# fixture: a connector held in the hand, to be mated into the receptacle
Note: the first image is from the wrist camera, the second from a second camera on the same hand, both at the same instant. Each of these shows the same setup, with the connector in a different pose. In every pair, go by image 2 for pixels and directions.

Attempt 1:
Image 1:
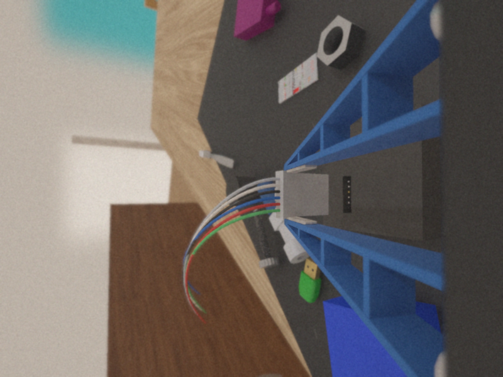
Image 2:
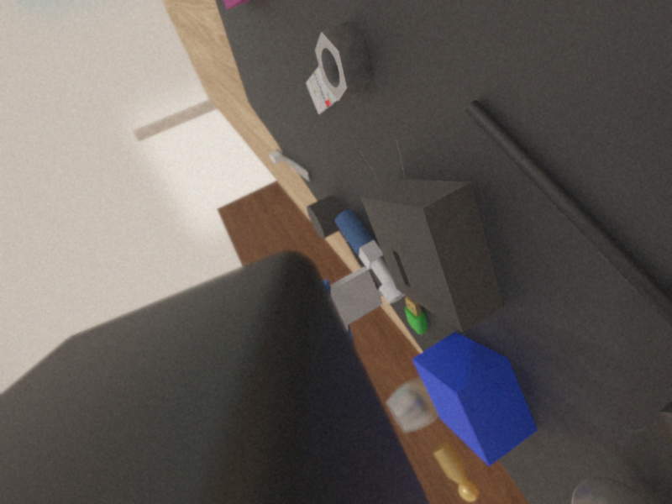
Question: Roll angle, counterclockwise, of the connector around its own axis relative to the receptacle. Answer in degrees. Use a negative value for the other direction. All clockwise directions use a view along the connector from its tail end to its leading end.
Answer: 0
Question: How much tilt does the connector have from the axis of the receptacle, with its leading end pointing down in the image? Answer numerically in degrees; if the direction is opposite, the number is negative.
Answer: 0
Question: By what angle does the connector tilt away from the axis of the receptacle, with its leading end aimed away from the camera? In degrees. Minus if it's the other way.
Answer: 0
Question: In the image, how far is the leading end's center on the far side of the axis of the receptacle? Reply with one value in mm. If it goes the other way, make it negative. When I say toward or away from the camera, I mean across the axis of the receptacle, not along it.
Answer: 0.0

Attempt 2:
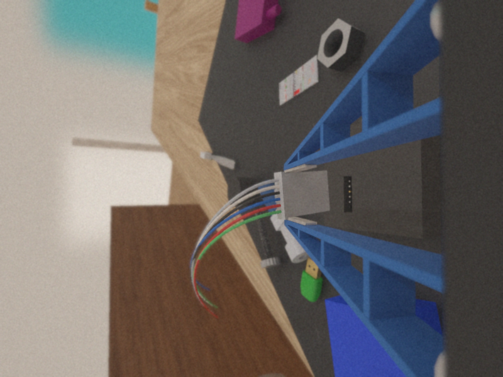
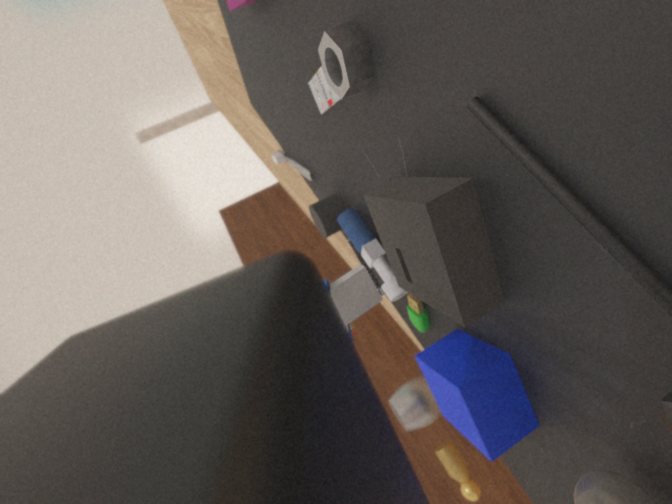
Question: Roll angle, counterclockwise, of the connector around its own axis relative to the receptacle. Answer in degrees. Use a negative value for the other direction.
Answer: 0
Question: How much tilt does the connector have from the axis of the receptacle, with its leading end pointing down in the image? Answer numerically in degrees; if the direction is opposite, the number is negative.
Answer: -5
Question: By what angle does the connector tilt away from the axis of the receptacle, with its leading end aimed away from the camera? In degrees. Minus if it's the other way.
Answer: -3
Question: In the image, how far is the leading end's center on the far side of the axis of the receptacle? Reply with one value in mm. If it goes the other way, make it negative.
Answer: -2.2

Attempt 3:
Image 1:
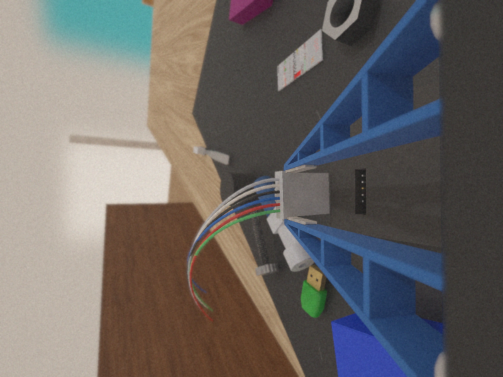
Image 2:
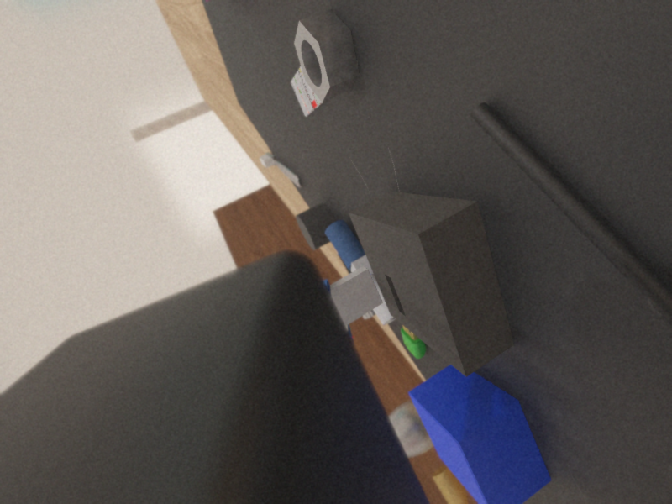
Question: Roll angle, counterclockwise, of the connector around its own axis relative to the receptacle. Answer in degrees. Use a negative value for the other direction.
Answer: 0
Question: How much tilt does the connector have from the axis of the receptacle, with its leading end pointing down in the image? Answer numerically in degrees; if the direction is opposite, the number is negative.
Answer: -1
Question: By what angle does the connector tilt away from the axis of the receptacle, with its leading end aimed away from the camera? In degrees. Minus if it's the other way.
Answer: -2
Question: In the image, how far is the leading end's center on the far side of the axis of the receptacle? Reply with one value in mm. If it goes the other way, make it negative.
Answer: 17.7

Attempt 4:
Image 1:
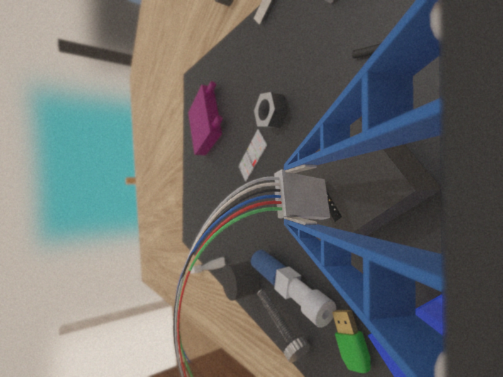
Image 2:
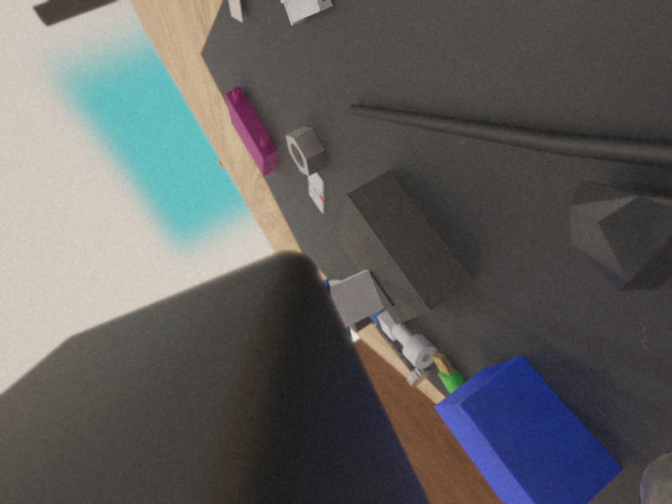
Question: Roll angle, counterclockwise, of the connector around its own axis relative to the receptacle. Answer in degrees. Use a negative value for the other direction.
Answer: -19
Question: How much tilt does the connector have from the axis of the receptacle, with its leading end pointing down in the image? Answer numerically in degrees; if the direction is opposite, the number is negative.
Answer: 7
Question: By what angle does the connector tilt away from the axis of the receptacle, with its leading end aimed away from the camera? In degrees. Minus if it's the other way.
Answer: 4
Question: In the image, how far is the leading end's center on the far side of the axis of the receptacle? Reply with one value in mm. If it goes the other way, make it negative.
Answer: -0.7

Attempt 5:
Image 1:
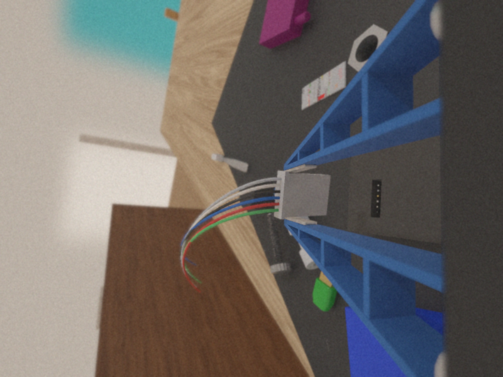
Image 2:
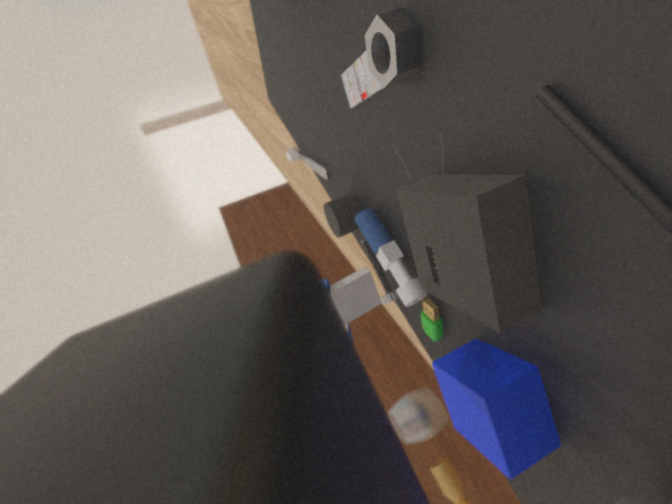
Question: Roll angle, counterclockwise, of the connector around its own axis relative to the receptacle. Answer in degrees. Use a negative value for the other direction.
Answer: -9
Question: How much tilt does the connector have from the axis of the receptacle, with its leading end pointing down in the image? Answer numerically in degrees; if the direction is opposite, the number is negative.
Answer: -5
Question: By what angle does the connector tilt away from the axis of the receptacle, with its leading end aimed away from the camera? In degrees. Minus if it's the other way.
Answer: -3
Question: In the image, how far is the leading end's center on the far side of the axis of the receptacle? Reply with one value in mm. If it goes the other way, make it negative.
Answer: 8.5
